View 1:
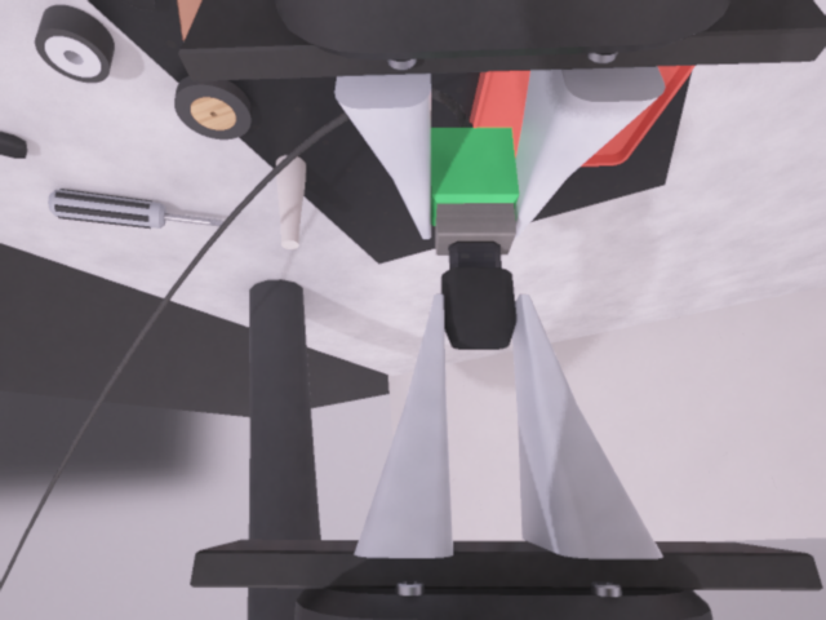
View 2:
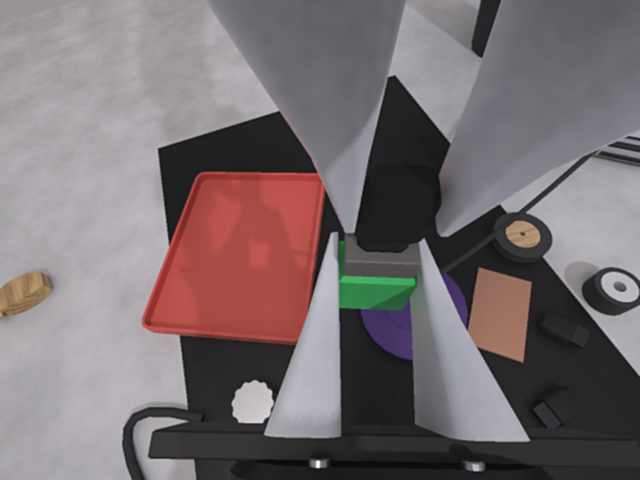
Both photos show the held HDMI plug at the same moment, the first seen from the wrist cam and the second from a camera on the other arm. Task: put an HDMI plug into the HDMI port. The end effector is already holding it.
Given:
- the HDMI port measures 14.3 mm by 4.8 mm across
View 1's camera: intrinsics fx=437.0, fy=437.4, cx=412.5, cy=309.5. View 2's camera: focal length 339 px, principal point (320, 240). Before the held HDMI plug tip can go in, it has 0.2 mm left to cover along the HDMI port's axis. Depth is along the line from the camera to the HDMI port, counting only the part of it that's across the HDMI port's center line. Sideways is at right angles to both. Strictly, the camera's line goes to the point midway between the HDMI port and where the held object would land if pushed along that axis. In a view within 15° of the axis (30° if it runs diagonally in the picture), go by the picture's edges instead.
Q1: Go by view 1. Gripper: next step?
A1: It's lined up and straight, so push it straight in.
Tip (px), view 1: (474, 246)
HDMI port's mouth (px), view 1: (474, 245)
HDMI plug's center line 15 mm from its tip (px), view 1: (477, 296)
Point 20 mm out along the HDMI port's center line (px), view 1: (478, 313)
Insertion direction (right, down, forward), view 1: [0.00, -0.92, 0.39]
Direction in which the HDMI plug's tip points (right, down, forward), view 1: [0.00, -0.92, 0.39]
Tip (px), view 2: (382, 244)
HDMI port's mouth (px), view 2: (382, 244)
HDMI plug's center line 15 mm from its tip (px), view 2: (392, 214)
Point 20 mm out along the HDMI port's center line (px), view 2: (396, 202)
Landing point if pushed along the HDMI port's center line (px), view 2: (382, 244)
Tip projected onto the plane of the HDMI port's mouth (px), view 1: (474, 245)
